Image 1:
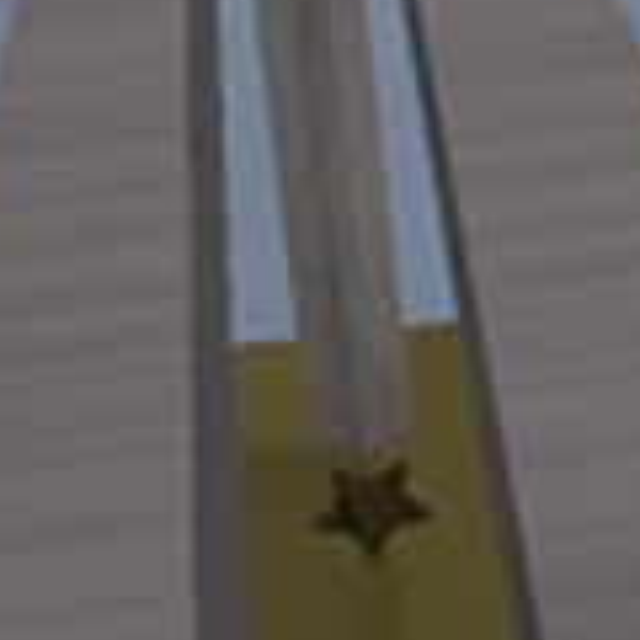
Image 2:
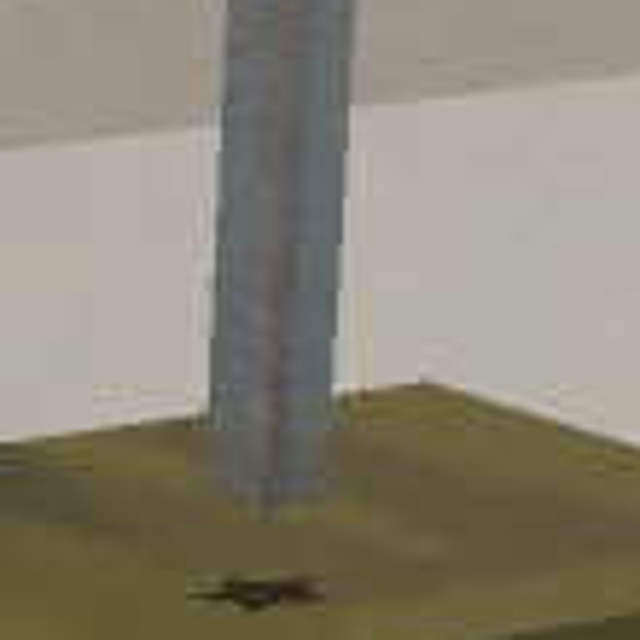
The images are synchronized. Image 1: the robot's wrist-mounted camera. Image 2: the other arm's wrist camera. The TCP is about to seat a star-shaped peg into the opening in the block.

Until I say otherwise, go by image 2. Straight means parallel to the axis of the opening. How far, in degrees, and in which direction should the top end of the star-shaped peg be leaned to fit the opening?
4° to the left

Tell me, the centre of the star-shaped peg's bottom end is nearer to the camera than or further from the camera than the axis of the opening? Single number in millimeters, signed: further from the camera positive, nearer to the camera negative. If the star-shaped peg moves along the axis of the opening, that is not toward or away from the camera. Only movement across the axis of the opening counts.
-0.8

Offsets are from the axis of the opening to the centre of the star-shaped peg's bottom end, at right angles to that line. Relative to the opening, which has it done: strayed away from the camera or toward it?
toward

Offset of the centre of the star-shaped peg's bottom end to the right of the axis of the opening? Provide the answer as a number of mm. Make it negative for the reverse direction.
0.4

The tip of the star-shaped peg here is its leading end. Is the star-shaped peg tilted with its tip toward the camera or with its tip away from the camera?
It's tilted 8° with its tip away from the camera.

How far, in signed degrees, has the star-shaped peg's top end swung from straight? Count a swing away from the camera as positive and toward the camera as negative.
-8°

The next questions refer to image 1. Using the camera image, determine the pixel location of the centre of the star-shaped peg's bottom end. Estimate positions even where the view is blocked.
(361, 430)

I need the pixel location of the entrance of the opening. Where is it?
(371, 506)

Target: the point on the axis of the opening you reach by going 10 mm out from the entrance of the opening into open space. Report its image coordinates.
(358, 412)

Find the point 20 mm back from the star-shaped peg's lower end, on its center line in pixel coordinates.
(334, 208)

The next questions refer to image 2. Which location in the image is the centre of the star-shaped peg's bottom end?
(265, 496)

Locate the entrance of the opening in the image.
(262, 593)

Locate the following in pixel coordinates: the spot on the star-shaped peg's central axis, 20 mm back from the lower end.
(280, 222)

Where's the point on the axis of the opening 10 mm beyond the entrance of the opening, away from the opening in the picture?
(258, 455)

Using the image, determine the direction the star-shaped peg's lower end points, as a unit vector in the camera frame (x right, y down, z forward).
[-0.04, 0.89, 0.46]

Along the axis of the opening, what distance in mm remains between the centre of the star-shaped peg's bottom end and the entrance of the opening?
7.2 mm

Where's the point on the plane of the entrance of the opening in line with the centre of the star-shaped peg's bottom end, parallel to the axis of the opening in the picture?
(268, 595)

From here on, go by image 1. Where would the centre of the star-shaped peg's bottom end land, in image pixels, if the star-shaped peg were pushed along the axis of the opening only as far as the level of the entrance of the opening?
(370, 497)
